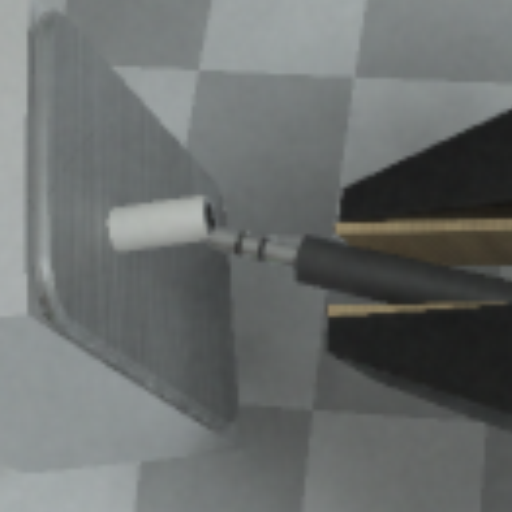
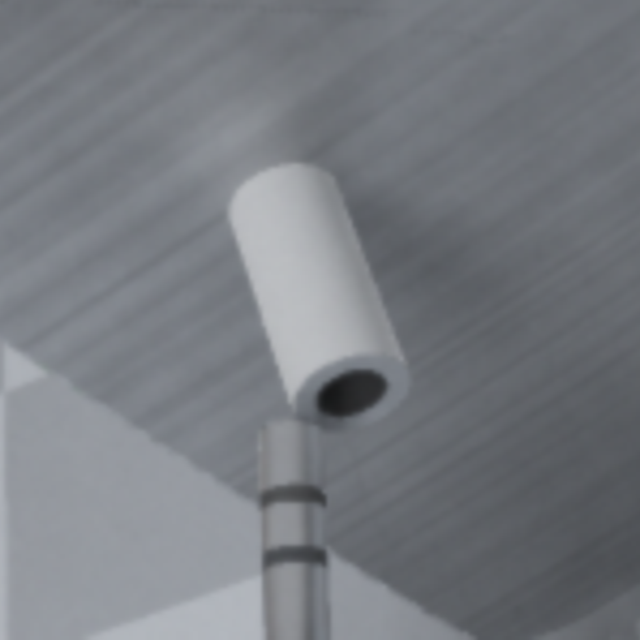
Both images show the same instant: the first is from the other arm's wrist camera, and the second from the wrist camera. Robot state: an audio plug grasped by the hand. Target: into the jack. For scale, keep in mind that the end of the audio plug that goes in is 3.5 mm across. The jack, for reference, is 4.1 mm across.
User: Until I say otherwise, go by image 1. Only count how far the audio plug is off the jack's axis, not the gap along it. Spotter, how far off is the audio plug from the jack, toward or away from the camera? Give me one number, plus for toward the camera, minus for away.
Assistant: +2.4 mm
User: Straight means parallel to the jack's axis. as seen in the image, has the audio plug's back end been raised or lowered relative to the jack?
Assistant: it's been lowered.
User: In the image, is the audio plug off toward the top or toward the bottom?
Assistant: Bottom
